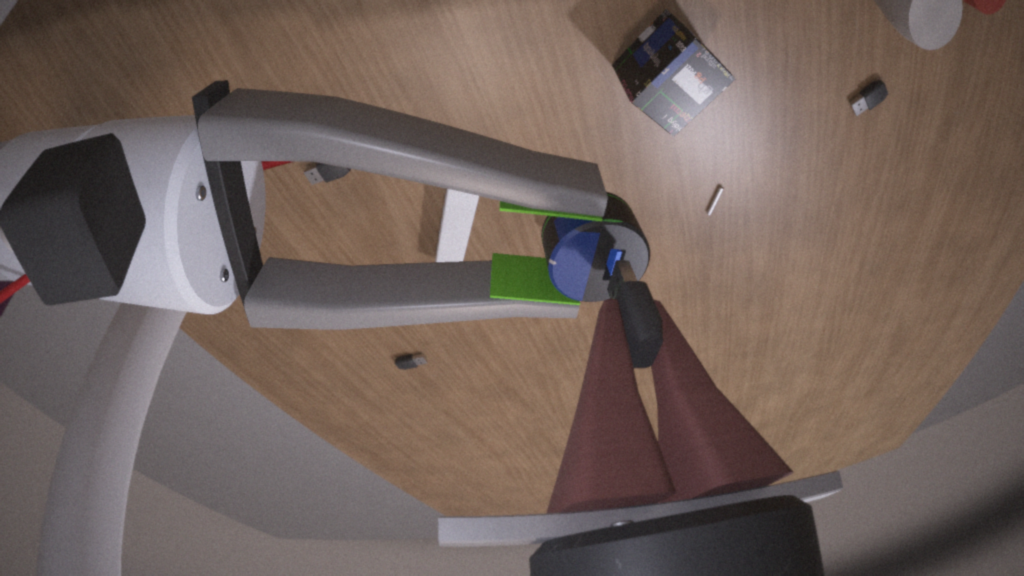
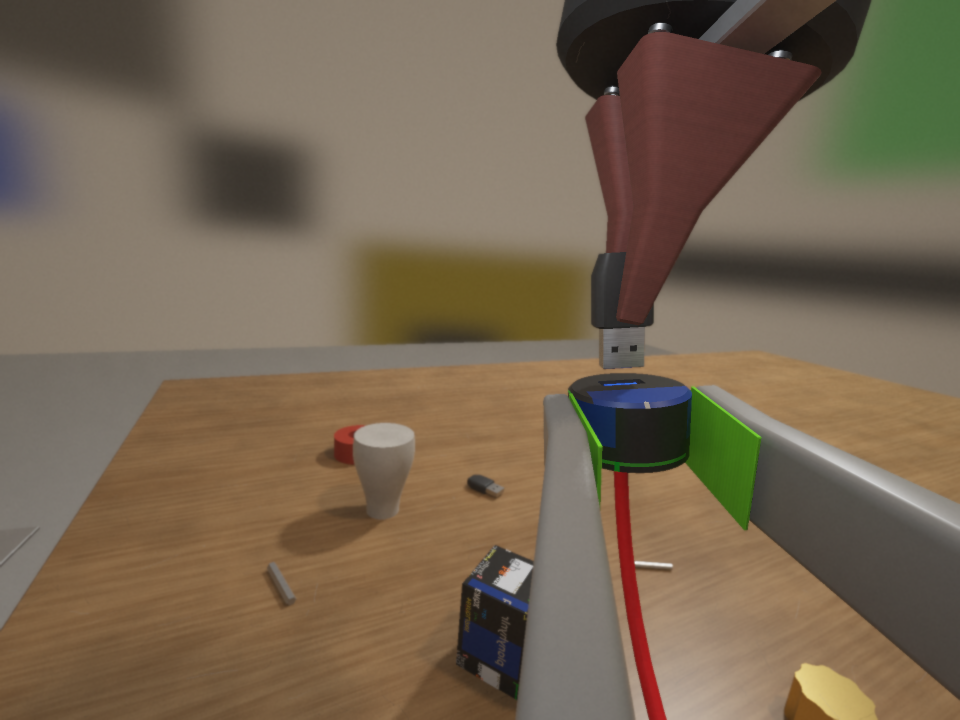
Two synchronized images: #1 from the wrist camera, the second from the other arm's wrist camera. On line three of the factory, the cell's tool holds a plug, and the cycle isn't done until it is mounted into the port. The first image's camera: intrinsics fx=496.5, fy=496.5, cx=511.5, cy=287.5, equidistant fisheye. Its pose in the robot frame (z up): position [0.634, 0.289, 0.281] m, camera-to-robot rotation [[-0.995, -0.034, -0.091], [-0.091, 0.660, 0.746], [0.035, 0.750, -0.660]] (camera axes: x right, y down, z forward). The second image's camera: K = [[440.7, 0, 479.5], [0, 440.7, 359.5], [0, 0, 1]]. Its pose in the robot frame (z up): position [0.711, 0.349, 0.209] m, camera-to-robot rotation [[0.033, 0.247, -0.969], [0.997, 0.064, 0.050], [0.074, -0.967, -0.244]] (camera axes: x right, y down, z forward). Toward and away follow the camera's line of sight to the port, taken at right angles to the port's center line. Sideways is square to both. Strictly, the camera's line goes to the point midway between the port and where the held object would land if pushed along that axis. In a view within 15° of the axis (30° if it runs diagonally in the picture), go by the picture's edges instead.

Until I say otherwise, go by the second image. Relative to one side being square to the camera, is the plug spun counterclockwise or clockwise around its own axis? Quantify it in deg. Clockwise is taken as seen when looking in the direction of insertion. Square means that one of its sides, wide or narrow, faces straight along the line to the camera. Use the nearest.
counterclockwise, 17.9°
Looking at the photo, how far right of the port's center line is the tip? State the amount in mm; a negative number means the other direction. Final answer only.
0.0
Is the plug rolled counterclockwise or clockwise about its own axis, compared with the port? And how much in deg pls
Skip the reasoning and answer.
0.0°
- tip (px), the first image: (617, 274)
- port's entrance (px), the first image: (614, 265)
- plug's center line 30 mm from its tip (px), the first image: (644, 346)
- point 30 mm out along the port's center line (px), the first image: (639, 333)
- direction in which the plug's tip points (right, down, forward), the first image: [-0.09, -0.66, 0.75]
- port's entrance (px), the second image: (621, 382)
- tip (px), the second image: (621, 366)
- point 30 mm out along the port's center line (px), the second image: (622, 279)
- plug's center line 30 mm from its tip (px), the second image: (622, 261)
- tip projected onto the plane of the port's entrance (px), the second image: (621, 382)
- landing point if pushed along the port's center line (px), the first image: (614, 265)
